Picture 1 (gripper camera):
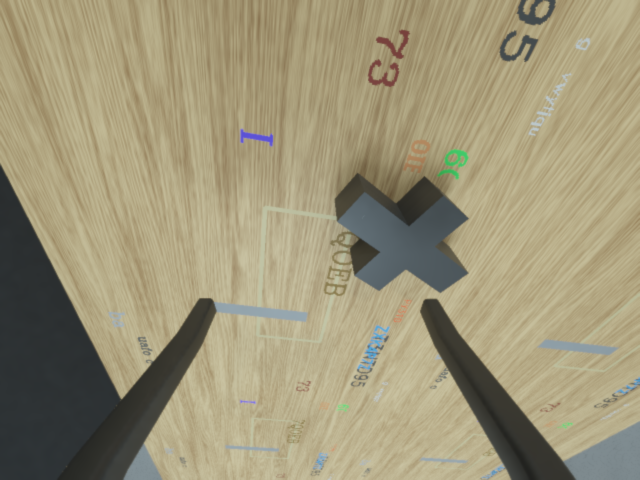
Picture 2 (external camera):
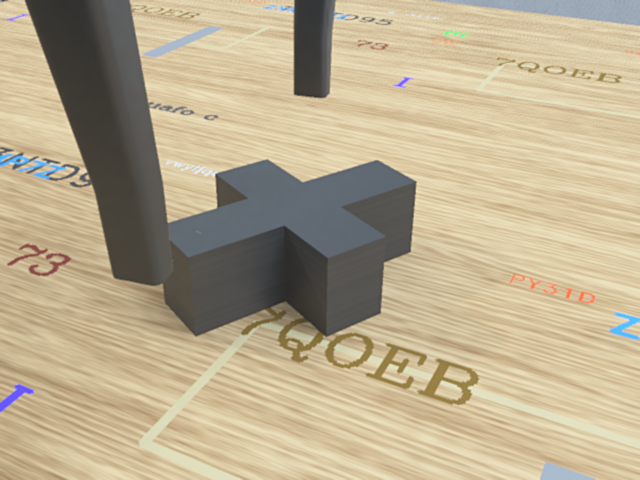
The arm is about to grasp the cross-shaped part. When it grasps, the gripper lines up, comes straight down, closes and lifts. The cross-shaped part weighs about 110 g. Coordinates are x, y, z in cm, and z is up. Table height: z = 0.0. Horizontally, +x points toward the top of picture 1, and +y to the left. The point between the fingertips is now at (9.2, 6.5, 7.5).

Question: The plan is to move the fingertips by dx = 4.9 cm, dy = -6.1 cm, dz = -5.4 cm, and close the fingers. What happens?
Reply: A finger catches its edge, and pushes it aside.

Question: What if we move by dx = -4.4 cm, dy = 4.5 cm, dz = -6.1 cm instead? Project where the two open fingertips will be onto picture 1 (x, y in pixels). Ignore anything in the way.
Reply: (197, 286) and (330, 286)

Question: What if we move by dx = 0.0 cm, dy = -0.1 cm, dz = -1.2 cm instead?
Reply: (224, 289) and (416, 290)
